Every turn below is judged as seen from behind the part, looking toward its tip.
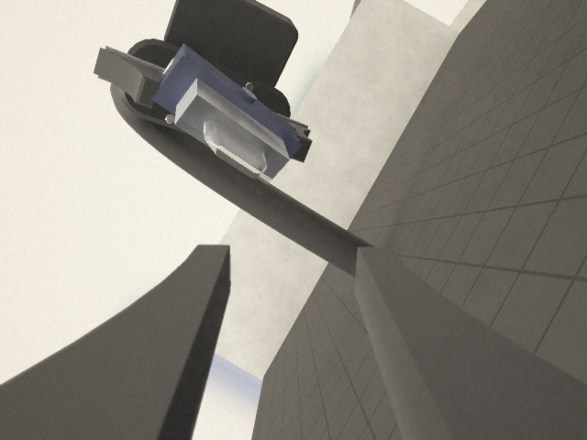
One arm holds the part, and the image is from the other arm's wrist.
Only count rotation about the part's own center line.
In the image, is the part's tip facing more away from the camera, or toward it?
toward
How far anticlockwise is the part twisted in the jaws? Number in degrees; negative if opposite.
15
